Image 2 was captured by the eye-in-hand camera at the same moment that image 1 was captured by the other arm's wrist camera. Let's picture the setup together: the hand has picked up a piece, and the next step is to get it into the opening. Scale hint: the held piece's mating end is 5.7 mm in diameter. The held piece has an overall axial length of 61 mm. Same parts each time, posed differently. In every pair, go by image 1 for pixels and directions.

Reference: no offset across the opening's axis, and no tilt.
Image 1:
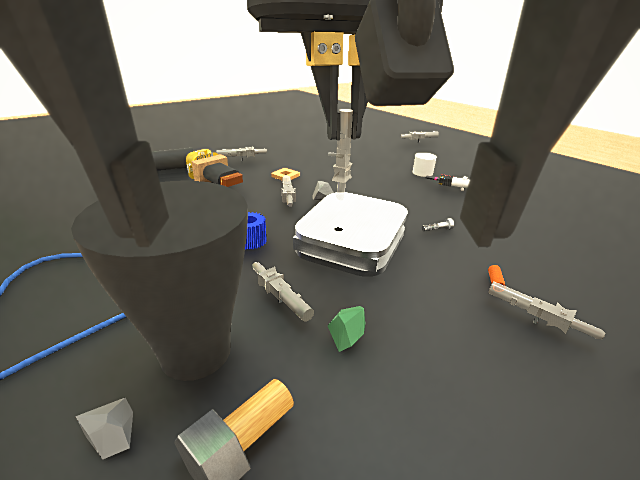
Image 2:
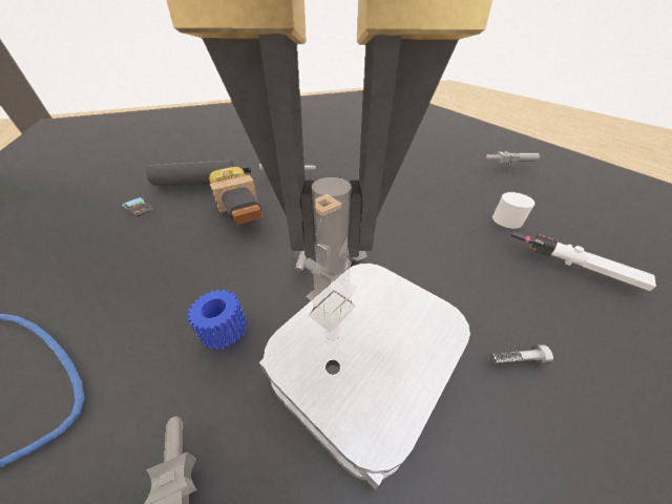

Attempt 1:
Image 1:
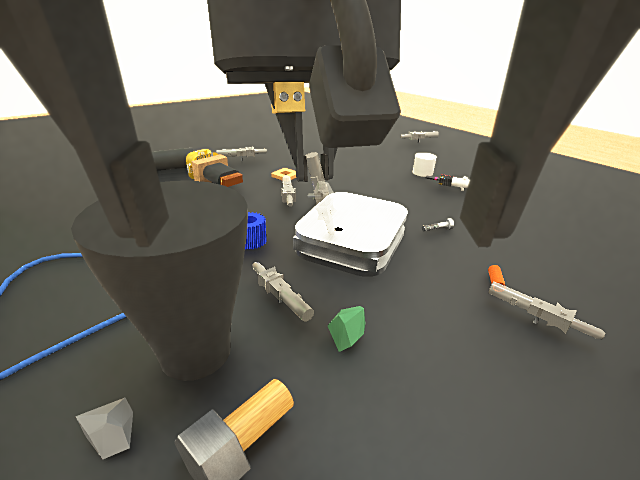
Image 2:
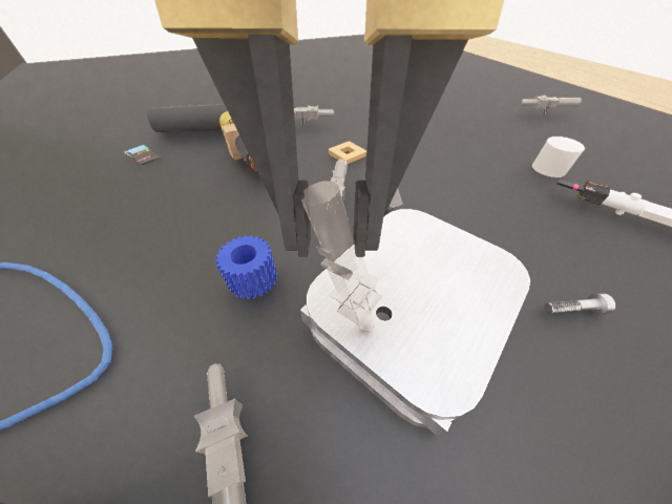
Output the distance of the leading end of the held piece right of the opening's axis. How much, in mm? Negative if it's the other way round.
-4.5
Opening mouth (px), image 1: (338, 229)
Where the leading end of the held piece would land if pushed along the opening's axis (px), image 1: (332, 234)
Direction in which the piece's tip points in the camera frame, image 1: [0.23, 0.81, 0.54]

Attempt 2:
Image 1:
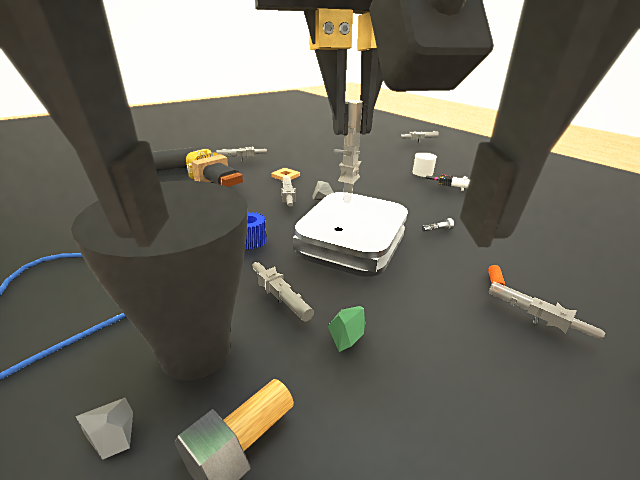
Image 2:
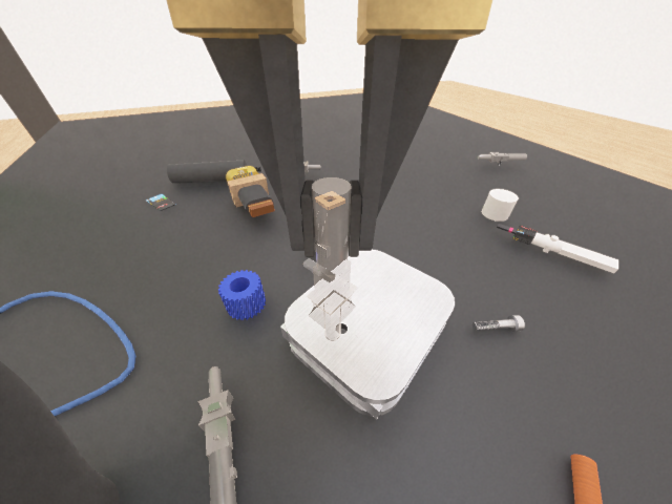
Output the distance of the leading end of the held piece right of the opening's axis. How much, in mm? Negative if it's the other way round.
4.7
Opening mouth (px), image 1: (338, 229)
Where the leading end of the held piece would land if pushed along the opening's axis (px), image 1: (343, 247)
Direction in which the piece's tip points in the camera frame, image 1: [-0.03, 0.85, 0.52]

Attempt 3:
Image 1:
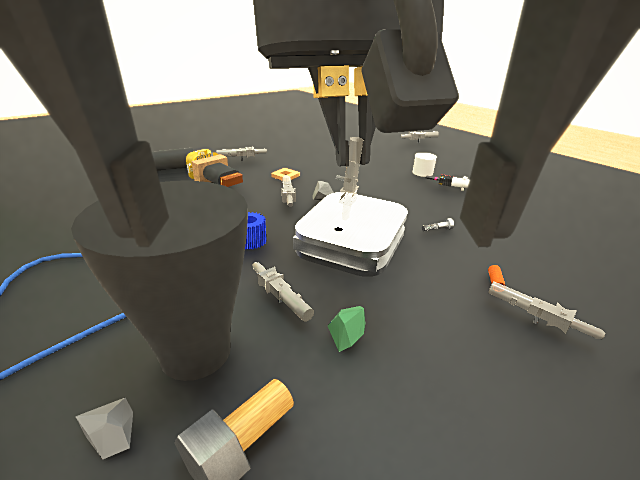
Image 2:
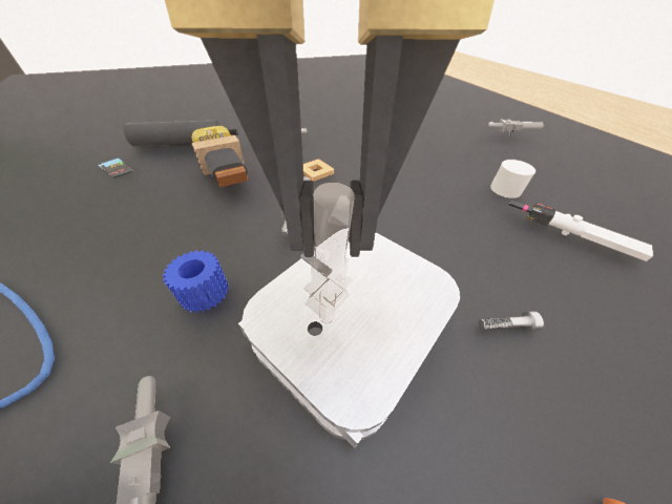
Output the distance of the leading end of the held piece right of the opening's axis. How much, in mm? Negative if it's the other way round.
4.4
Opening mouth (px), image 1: (338, 229)
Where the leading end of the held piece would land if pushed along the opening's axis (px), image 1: (344, 228)
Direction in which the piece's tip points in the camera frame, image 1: [-0.08, 0.80, 0.59]
